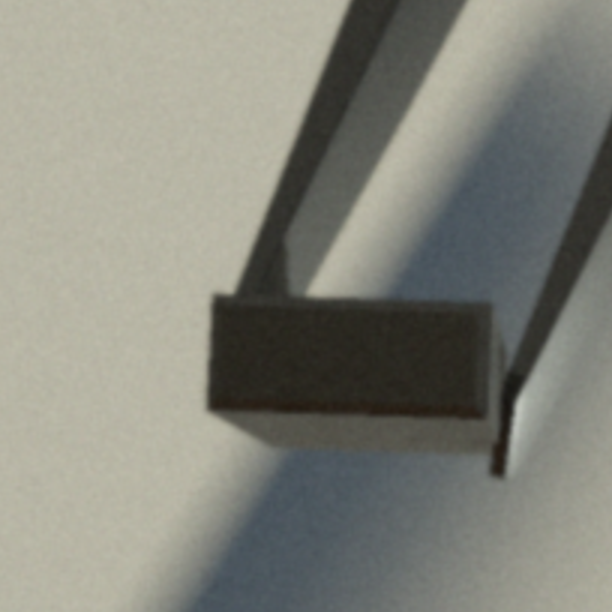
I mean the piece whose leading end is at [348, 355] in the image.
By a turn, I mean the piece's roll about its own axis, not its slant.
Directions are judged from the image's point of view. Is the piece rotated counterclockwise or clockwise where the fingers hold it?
Counterclockwise
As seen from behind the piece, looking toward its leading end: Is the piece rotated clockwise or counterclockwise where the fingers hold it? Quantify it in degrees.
14° clockwise
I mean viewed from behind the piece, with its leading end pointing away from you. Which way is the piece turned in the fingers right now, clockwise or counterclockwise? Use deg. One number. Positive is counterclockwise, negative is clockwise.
-14
